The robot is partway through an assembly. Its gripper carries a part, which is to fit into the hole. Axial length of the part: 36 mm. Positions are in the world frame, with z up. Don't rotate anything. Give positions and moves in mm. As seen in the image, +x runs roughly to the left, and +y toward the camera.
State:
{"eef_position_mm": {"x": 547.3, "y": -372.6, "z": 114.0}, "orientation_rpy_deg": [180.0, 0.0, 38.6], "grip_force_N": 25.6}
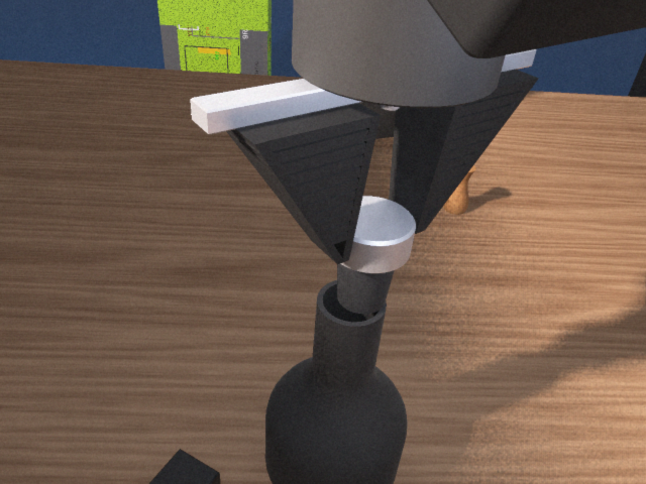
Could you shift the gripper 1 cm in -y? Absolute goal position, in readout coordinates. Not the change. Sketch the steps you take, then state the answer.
Now at {"x": 547.3, "y": -372.6, "z": 114.0}
Move by {"x": 0.0, "y": -10.0, "z": 0.0}
x: 547.3 + 0.0 = 547.3
y: -372.6 - 10.0 = -382.6
z: 114.0 + 0.0 = 114.0
So: {"x": 547.3, "y": -382.6, "z": 114.0}

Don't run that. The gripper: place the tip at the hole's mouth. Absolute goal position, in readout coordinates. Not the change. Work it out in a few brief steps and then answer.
Now at {"x": 547.3, "y": -372.6, "z": 114.0}
Move by {"x": 3.4, "y": 1.6, "z": -1.2}
x: 547.3 + 3.4 = 550.7
y: -372.6 + 1.6 = -371.0
z: 114.0 - 1.2 = 112.8
So: {"x": 550.7, "y": -371.0, "z": 112.8}
